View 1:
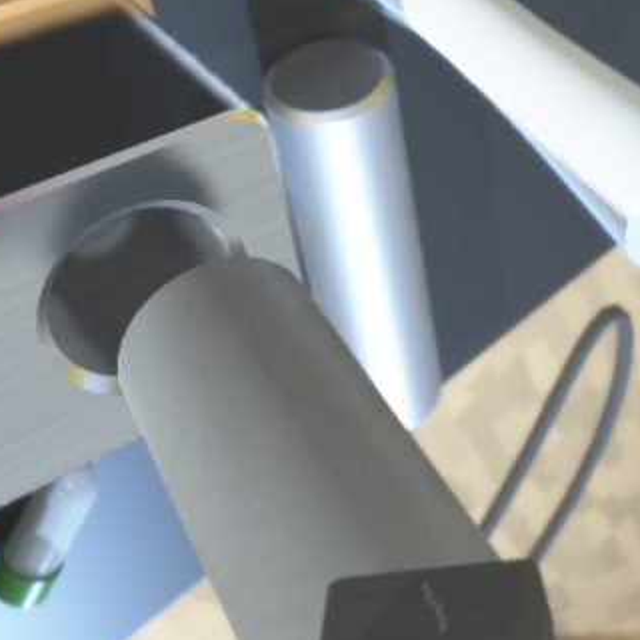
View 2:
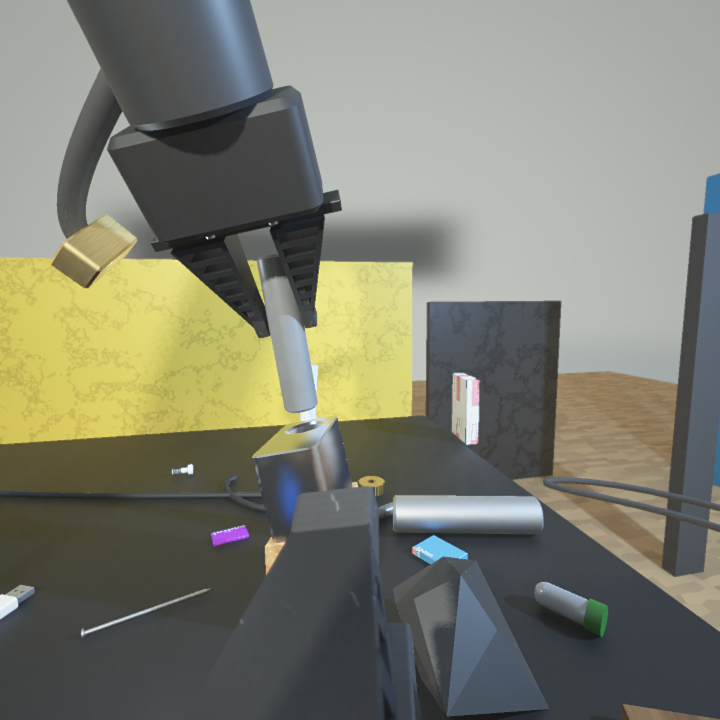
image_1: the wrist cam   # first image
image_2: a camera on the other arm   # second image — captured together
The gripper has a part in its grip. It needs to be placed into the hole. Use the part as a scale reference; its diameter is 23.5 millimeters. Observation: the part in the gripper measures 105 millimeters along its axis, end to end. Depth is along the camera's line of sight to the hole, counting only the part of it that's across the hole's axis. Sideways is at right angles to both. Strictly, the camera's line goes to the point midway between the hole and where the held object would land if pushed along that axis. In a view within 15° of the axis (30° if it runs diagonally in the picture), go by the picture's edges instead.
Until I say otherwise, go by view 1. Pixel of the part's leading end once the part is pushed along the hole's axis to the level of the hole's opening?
(176, 284)
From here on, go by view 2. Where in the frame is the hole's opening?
(304, 427)
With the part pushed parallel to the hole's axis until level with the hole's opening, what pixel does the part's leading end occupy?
(305, 425)
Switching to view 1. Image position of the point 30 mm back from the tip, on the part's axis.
(314, 506)
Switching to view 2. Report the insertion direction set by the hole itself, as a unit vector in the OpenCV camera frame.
[0.20, 0.97, 0.10]
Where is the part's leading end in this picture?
(301, 408)
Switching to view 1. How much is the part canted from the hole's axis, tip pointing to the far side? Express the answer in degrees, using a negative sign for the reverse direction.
-2.6
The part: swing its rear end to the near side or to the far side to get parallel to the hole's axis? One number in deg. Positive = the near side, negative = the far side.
+2.6
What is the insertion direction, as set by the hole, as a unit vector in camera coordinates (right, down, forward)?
[-0.55, -0.34, 0.77]
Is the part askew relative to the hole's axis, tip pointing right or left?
right
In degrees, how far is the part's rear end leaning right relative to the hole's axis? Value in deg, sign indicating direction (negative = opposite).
-4.0
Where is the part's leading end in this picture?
(213, 333)
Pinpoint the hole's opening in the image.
(148, 299)
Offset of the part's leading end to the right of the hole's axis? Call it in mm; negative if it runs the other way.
+3.8
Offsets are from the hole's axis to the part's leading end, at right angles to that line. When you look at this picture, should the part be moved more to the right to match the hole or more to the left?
left
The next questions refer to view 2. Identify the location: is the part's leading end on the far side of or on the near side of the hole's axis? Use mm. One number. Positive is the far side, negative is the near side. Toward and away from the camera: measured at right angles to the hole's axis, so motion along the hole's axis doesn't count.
+3.7
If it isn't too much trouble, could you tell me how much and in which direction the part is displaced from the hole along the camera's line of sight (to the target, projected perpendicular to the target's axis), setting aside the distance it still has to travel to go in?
3.7 mm away from the camera
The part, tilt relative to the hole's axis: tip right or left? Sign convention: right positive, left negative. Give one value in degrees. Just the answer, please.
-2.4
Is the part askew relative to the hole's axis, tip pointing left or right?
left
